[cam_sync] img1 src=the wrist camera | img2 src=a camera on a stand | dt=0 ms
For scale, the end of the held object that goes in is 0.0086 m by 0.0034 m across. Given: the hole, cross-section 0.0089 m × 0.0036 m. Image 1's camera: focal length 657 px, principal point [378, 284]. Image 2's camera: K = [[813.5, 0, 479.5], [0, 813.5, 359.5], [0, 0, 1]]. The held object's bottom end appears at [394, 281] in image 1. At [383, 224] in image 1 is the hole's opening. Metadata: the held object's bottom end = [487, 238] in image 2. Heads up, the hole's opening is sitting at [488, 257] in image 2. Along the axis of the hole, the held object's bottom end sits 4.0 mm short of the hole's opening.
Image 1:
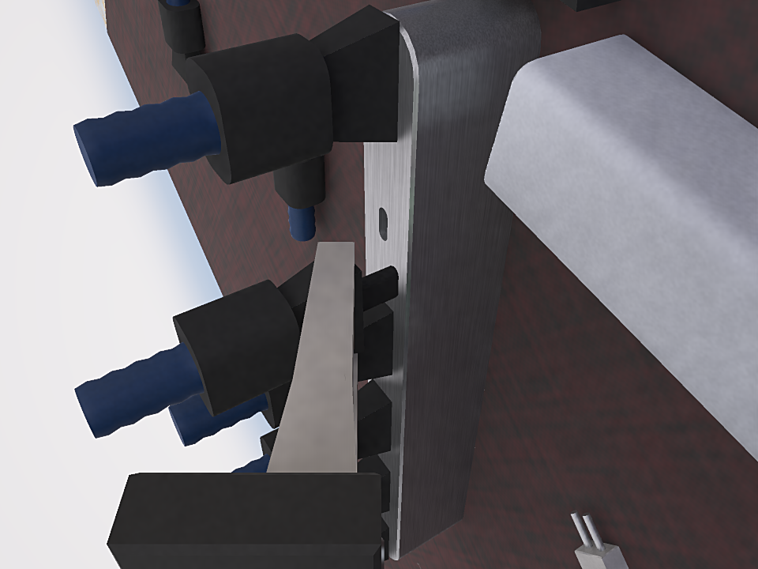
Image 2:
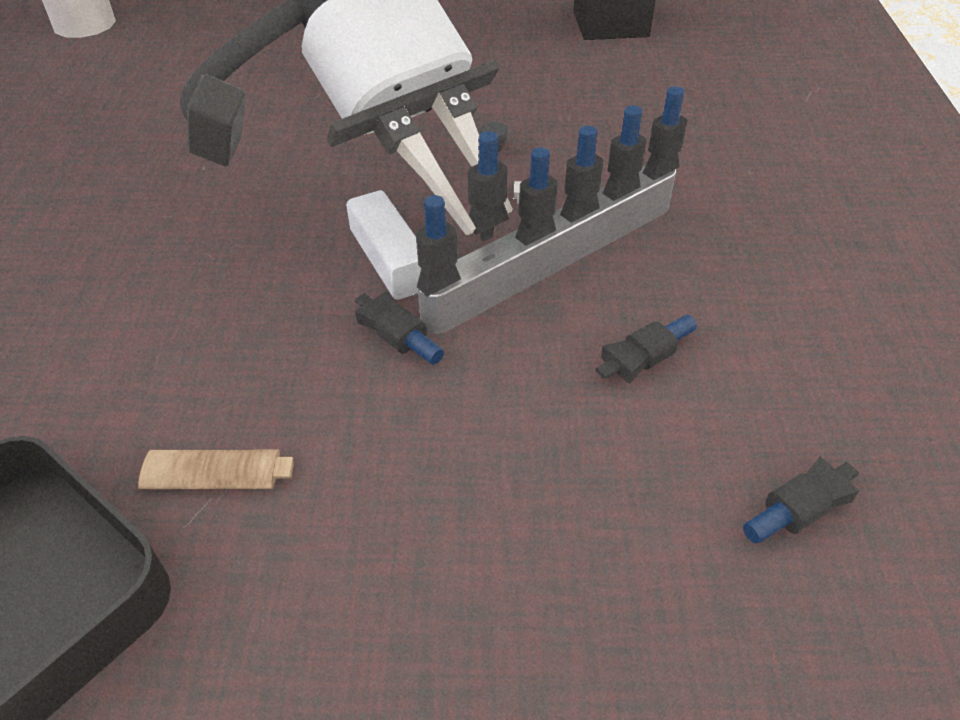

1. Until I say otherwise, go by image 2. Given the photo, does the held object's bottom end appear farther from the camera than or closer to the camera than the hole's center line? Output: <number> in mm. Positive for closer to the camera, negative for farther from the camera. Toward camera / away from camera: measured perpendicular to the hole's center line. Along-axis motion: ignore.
-13

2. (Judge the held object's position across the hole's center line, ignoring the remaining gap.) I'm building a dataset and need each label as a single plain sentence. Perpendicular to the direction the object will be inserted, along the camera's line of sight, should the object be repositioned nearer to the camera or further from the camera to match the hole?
It should be repositioned nearer to the camera.

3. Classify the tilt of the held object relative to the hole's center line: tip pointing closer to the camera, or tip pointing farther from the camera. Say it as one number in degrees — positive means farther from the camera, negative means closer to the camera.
0

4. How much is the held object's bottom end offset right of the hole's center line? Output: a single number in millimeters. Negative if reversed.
-1

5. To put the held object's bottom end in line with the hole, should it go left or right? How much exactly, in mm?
Right, 1 mm

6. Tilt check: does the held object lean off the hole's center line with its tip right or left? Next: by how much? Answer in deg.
0°

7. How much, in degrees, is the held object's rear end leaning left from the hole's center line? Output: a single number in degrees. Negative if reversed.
0
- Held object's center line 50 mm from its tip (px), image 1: [176, 374]
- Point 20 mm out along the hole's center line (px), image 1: [305, 253]
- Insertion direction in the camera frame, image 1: [0.84, -0.35, 0.40]
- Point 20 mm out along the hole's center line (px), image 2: [488, 230]
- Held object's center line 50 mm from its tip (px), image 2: [487, 164]
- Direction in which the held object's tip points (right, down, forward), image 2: [0.00, 0.68, 0.73]
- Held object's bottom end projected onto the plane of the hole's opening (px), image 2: [487, 243]
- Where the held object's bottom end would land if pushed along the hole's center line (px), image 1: [409, 274]
